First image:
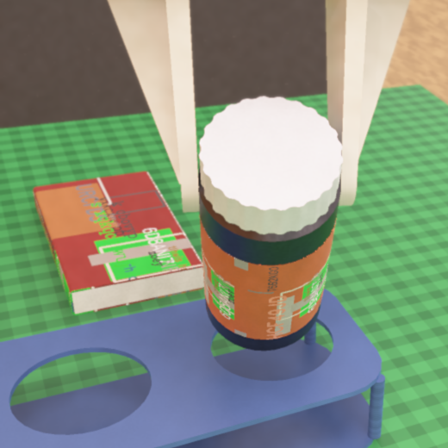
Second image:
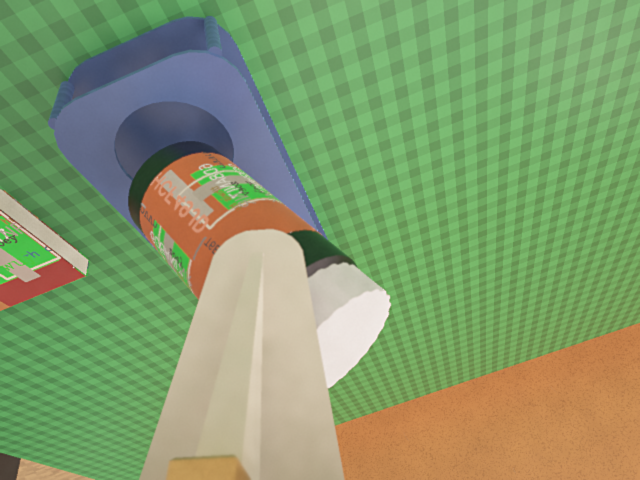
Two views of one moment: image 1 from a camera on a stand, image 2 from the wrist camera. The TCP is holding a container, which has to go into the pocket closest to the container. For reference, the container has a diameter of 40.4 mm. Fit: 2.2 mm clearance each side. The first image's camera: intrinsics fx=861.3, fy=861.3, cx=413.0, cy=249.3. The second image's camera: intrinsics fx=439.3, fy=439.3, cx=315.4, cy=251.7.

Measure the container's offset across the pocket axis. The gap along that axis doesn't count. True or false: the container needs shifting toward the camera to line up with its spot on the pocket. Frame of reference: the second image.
True

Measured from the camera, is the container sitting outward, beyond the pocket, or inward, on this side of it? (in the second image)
Outward

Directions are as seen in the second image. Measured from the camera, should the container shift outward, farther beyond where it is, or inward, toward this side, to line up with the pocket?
Inward

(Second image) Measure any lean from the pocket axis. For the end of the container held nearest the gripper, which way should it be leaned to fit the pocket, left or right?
left

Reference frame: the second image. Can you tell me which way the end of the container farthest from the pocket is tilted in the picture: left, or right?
Right

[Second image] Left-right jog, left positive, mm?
1 mm

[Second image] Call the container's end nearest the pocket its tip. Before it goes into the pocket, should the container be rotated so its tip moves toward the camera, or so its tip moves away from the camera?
It should be rotated so its tip moves toward the camera.
